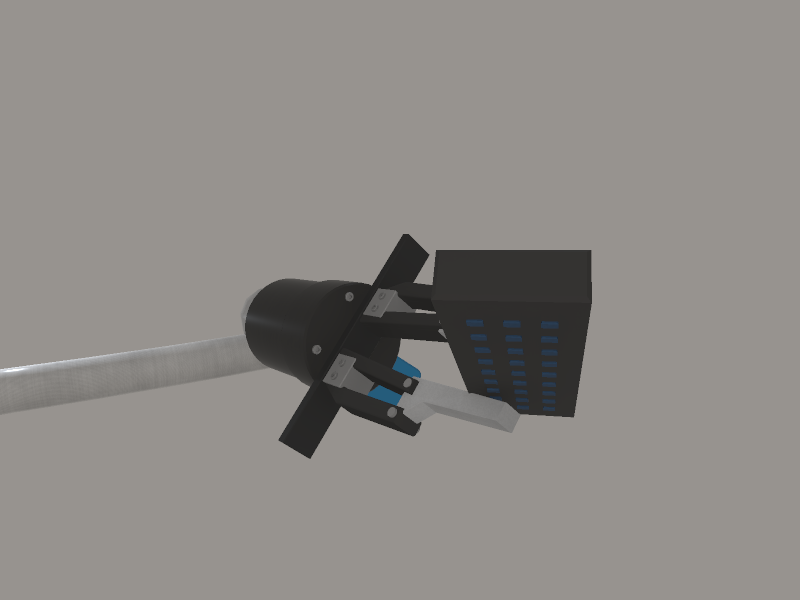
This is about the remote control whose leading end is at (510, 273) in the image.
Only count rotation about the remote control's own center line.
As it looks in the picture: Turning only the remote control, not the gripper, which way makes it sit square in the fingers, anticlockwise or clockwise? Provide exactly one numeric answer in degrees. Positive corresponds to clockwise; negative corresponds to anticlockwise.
23

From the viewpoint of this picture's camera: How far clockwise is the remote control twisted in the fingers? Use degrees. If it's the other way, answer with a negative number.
-23

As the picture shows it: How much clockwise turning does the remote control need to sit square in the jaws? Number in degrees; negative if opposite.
23

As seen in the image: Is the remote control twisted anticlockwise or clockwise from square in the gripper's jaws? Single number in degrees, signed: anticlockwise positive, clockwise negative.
23
